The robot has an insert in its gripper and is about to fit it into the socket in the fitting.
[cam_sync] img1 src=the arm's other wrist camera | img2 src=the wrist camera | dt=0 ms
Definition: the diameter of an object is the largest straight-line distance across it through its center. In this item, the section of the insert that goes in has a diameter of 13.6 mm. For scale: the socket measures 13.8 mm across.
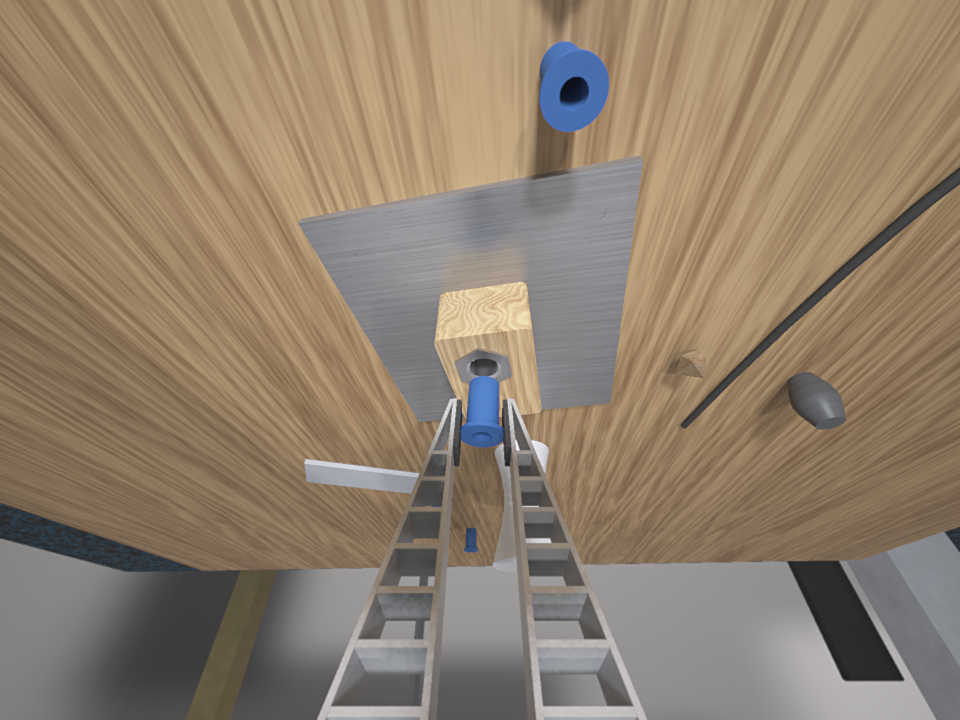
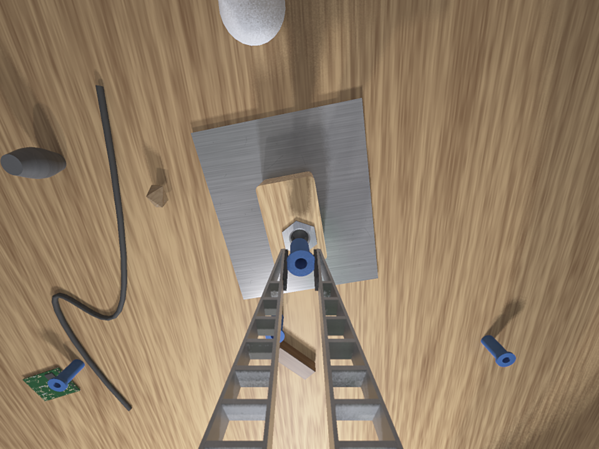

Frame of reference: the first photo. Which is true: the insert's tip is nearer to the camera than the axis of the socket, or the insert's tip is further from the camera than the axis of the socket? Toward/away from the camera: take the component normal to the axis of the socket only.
nearer
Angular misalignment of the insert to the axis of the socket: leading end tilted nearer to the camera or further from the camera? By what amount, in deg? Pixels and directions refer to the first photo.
0°
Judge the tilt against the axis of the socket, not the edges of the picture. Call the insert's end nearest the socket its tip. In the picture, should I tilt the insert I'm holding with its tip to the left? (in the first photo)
Yes
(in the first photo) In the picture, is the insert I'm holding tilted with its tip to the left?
No
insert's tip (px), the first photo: (484, 385)
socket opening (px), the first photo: (483, 369)
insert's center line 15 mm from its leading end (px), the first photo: (482, 414)
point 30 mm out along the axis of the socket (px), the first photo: (484, 426)
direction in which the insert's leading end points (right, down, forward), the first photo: [0.04, -0.76, 0.64]
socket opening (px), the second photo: (299, 238)
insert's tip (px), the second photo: (299, 246)
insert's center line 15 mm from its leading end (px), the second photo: (300, 256)
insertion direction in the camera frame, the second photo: [0.00, -0.33, 0.95]
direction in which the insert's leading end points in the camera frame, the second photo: [-0.04, -0.33, 0.94]
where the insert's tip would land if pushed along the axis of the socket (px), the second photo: (299, 240)
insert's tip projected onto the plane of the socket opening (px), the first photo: (484, 366)
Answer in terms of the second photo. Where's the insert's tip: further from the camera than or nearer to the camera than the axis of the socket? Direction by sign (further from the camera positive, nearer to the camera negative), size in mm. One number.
+2.2
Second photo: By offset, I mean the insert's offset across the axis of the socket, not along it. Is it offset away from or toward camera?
Away
